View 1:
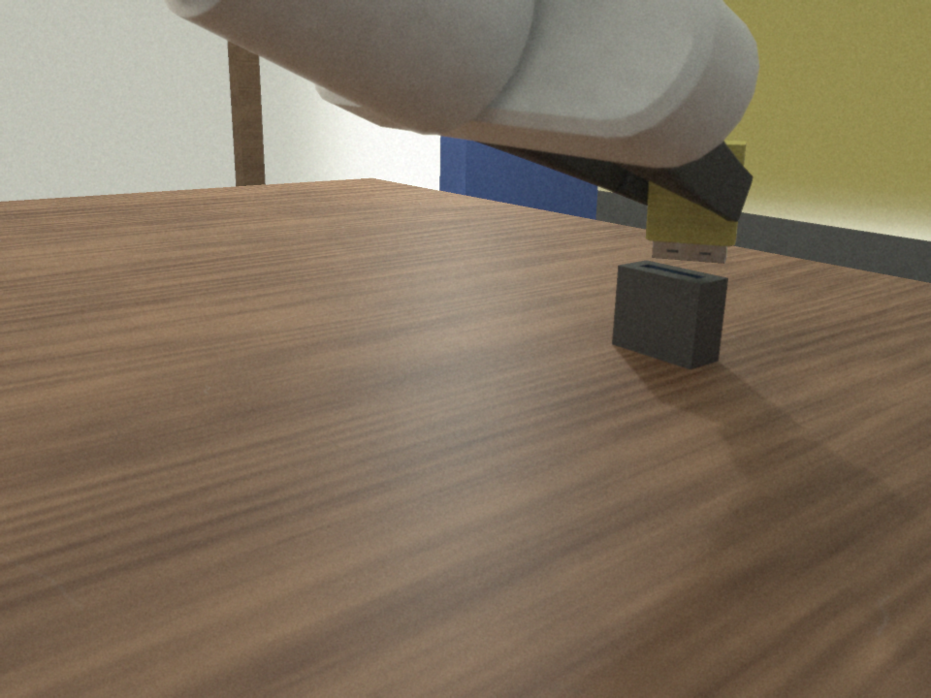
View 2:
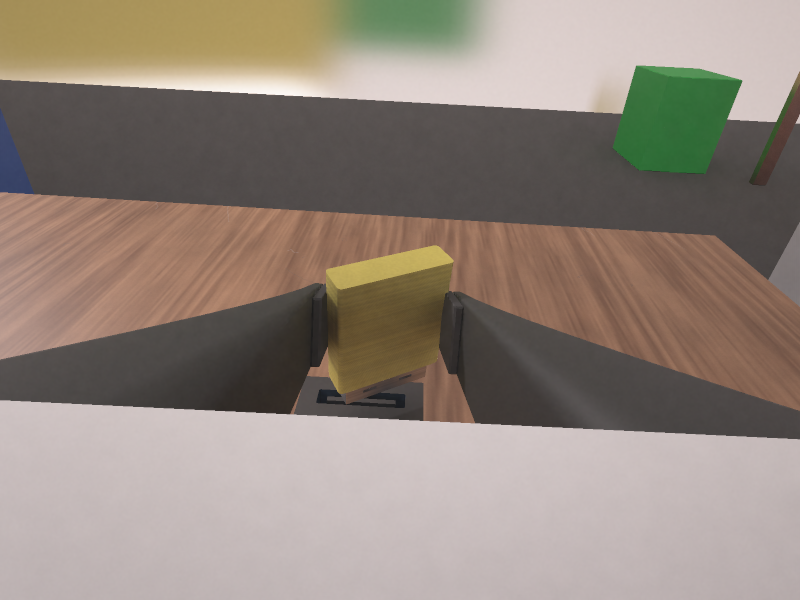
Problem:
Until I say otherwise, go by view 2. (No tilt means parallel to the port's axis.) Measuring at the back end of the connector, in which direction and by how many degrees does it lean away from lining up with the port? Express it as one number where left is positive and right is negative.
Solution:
-2°

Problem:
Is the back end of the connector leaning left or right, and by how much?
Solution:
Right, 2°

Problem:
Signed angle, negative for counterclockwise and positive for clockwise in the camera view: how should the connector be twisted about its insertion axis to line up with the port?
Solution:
31°

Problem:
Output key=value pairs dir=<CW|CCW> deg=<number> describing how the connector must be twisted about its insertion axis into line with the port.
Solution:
dir=CW deg=31

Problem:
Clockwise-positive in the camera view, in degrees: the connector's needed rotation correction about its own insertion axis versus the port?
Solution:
31°

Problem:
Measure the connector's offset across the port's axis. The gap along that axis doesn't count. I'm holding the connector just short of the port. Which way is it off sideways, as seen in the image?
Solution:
Right.

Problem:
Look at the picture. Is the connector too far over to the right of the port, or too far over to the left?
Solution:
right

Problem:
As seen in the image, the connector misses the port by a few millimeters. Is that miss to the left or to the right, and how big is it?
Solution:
To the right, 7 mm

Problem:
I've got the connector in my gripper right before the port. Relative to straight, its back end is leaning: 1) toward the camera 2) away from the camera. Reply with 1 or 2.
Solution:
1

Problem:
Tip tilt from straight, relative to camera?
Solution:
5° away from the camera.

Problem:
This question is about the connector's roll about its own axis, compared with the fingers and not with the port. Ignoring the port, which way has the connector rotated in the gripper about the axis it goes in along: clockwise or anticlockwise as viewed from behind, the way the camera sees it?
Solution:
anticlockwise

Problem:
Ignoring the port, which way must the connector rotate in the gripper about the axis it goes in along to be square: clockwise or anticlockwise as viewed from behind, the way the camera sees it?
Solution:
clockwise
